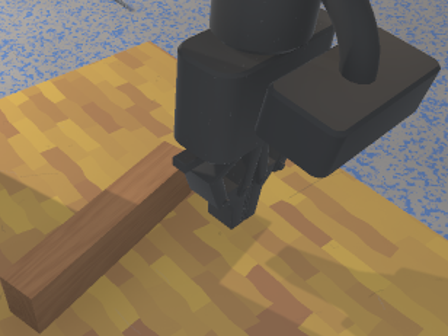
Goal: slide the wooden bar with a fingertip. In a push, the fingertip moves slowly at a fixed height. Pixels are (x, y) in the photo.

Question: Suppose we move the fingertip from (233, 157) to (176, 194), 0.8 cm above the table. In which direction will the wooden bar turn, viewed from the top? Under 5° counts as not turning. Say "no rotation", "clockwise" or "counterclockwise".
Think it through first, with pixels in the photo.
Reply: In the photo, it goes mostly left.
The center of mass is at (107, 228). Projected to the push's height, it's at (108, 238).
The push's line passes through the center of mass.
Pushing left, through the center of mass, slides it with almost no turn.
Answer: no rotation
